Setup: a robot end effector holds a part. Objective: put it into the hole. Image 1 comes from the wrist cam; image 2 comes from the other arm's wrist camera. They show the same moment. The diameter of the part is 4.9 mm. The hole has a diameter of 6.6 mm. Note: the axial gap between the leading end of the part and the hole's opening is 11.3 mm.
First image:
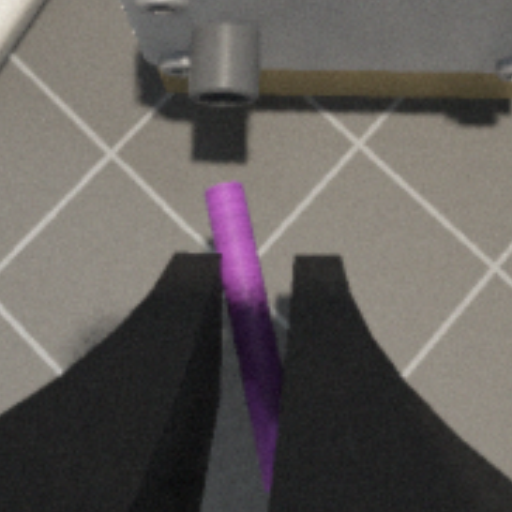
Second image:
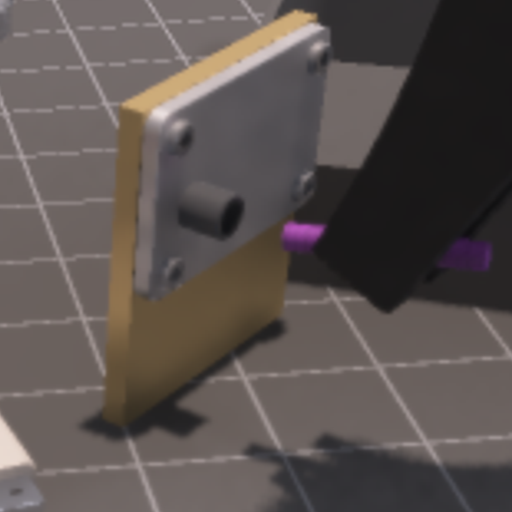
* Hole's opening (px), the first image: (223, 99)
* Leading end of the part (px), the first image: (223, 189)
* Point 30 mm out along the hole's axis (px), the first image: (213, 349)
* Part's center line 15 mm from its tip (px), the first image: (249, 310)
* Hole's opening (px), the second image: (231, 217)
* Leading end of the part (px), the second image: (286, 236)
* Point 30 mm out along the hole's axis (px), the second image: (380, 268)
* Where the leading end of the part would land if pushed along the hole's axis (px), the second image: (232, 218)
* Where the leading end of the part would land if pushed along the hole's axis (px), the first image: (227, 100)
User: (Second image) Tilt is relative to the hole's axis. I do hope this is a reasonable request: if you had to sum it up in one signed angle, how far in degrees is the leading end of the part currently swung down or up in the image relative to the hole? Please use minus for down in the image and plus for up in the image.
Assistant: -12.7°
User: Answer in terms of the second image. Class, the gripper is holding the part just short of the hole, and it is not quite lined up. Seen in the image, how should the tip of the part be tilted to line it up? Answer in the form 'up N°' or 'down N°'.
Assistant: up 12.7°
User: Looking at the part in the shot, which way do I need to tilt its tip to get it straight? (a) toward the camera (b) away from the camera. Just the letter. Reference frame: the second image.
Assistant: b
